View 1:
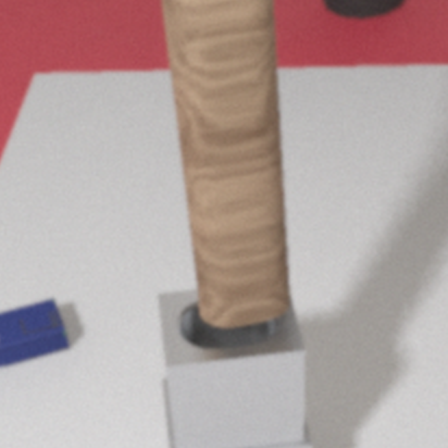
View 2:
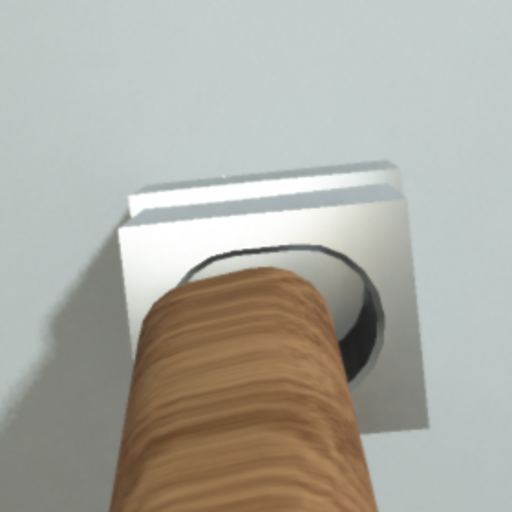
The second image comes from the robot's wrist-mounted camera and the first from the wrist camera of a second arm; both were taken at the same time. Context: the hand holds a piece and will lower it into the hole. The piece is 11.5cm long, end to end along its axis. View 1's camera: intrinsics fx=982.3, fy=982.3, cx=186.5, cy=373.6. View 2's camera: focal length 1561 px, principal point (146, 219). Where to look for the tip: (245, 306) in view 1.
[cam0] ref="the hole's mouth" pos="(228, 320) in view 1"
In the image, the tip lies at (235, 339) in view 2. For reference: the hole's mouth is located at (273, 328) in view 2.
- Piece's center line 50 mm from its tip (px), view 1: (229, 130)
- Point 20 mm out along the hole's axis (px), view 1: (225, 263)
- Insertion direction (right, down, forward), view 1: [0.07, 0.70, 0.71]
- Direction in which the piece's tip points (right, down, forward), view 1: [0.11, 0.80, 0.60]
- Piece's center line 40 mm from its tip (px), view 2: (239, 461)
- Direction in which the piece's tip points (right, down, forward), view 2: [0.05, -0.23, 0.97]
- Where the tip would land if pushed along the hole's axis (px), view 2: (236, 334)
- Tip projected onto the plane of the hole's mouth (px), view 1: (245, 317)
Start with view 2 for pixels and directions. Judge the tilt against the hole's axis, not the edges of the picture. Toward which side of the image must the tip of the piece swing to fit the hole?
Right
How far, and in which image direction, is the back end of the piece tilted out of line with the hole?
2° to the right
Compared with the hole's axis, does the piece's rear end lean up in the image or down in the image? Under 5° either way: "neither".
Down
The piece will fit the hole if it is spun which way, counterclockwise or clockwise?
clockwise
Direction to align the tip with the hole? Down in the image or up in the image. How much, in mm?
Up, 0.9 mm
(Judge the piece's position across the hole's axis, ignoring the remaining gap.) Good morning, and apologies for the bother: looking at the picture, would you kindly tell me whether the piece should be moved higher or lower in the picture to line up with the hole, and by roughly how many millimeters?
Higher, by 0.9 mm
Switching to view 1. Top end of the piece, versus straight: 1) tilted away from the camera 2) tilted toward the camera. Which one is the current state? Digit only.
1
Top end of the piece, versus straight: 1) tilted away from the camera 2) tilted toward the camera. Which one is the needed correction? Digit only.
2
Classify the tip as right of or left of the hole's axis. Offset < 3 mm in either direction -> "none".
Right
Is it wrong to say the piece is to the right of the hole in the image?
No
